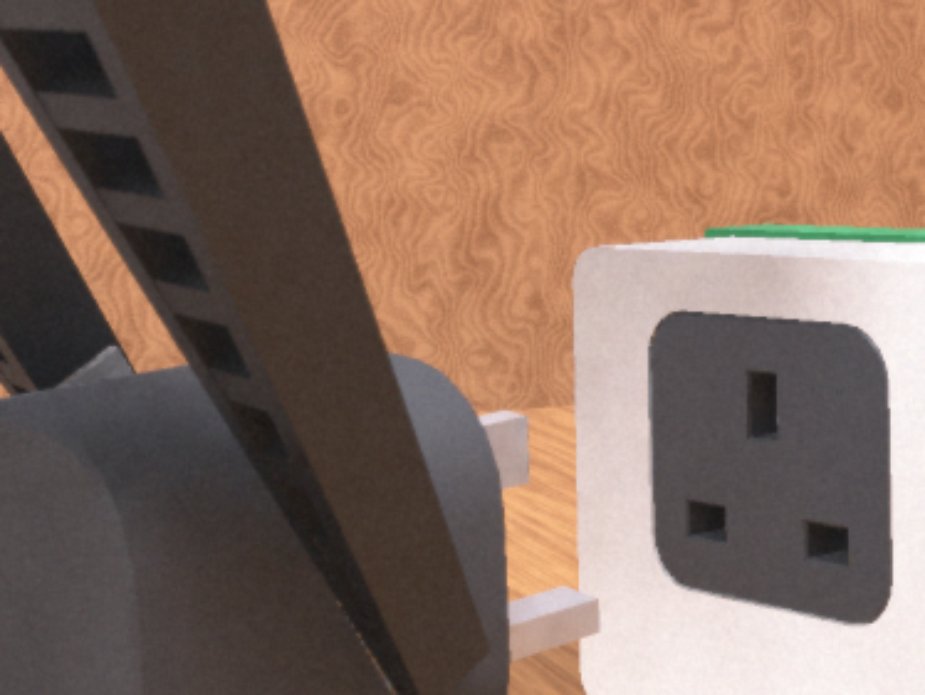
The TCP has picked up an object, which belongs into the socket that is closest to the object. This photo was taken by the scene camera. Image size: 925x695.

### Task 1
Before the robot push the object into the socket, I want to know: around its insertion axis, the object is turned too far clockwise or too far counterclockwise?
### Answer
Too far clockwise

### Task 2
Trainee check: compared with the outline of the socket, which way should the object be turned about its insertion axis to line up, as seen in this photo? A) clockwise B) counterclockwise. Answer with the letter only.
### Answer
B

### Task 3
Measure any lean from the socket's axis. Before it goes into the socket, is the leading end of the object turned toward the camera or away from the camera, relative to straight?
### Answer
toward

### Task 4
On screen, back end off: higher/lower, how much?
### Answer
Lower, 3°

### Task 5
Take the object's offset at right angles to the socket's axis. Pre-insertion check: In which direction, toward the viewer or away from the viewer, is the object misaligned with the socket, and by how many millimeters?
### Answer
Toward the viewer, 3 mm
